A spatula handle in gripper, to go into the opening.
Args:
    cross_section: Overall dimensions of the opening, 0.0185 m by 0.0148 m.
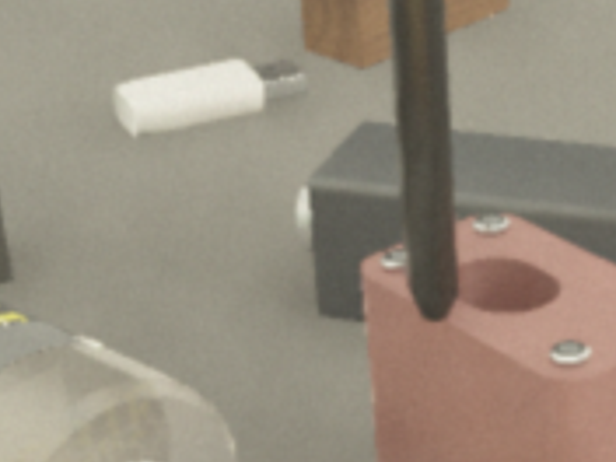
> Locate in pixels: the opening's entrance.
(501, 284)

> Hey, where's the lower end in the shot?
(433, 311)

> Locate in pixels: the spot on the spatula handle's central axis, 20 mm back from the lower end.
(426, 182)

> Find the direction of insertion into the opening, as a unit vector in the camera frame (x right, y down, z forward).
[0.04, 0.85, 0.52]

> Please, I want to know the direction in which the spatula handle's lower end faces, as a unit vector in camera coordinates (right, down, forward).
[0.04, 0.85, 0.52]

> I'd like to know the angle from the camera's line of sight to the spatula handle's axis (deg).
62°

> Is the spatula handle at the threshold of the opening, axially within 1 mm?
Yes

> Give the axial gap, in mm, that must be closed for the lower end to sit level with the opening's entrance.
0.2 mm

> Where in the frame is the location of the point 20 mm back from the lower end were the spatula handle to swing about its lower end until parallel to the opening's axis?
(426, 182)

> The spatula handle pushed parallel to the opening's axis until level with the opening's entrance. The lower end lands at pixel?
(433, 312)

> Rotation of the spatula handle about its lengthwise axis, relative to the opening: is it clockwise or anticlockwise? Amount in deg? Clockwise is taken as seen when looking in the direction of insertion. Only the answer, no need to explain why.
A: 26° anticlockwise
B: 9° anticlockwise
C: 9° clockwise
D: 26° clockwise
D

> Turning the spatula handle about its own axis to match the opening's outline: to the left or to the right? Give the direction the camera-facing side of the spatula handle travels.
Right

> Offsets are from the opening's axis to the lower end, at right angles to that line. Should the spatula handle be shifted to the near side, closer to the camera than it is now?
No

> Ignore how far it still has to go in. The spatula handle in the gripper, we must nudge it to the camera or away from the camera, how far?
Away from the camera, 7.3 mm.
